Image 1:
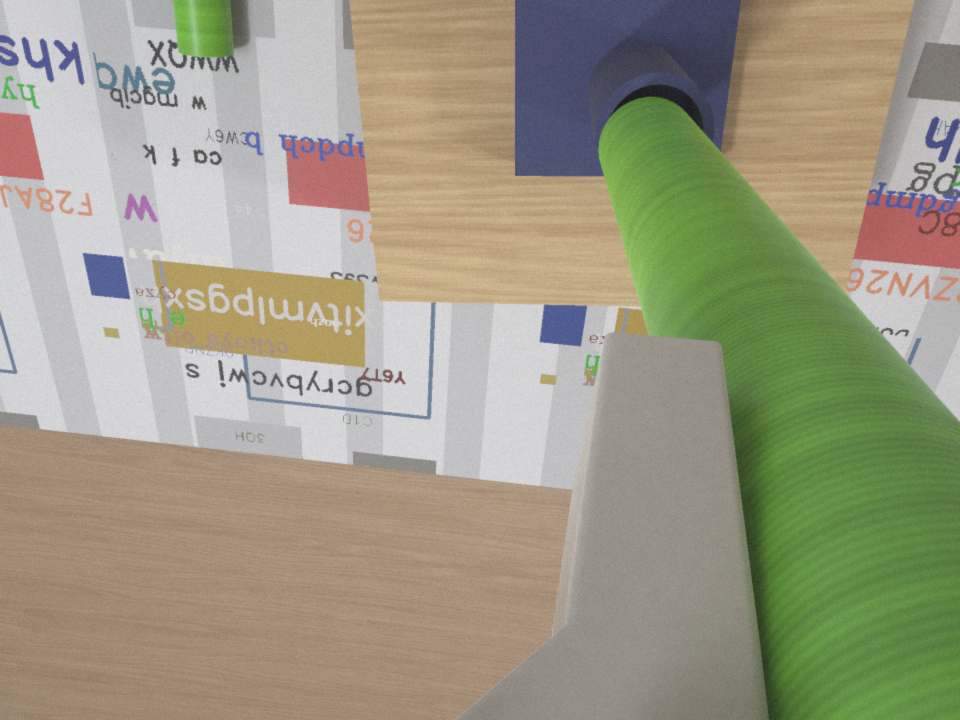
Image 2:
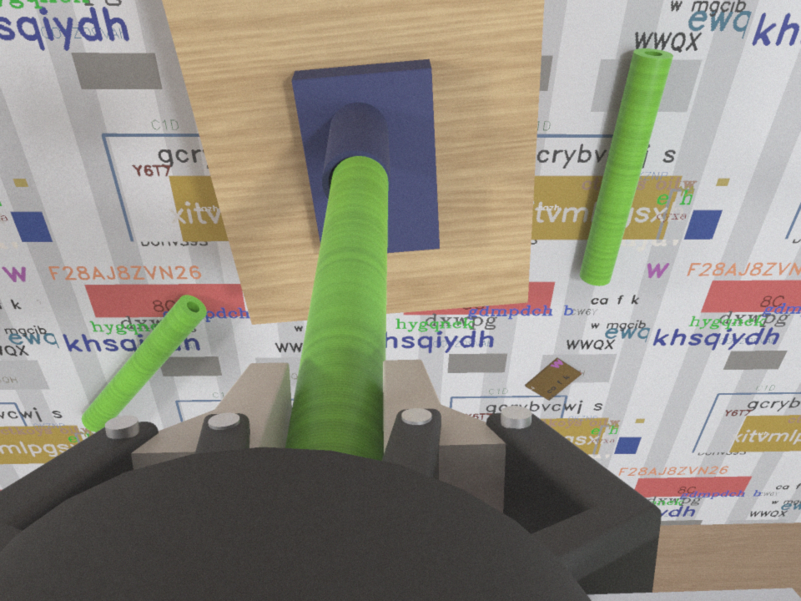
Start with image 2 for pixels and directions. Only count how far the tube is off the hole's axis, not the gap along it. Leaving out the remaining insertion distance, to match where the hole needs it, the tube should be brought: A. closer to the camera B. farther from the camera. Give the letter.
B
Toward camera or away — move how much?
1.8 mm away from the camera.
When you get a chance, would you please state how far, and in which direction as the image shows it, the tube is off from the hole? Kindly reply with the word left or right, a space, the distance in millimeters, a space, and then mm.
right 1.3 mm
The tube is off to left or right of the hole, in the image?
Right
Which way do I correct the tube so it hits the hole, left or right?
left
